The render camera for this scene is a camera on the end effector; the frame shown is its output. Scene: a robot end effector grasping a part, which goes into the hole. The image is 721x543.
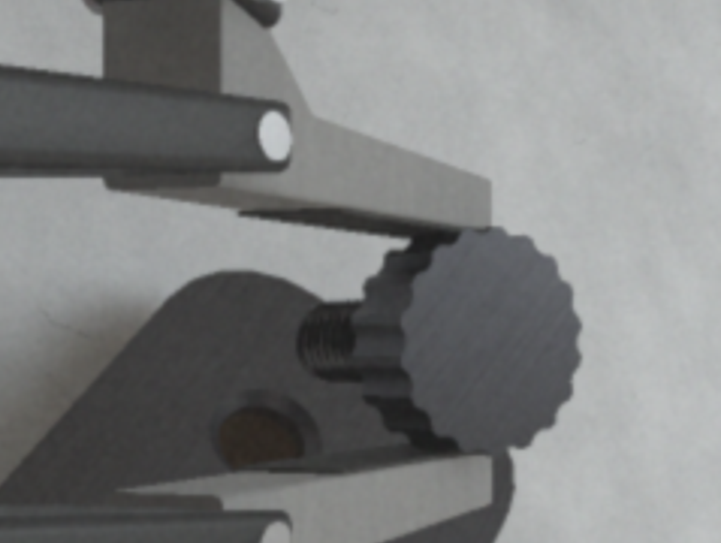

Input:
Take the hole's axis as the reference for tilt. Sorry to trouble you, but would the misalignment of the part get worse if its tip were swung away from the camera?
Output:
Yes
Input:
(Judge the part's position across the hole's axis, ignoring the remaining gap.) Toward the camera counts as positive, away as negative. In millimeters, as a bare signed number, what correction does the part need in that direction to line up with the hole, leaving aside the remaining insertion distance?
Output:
-1.0
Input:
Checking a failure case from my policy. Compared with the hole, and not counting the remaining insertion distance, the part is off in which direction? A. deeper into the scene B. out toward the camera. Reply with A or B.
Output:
B
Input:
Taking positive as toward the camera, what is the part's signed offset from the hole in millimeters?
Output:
+1.0 mm
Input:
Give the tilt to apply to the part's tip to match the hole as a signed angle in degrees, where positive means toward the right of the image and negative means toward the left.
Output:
+26°
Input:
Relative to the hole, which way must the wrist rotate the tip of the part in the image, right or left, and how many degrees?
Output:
Right, 26 degrees
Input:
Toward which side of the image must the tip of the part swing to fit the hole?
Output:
Right
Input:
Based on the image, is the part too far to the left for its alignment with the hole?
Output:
Yes
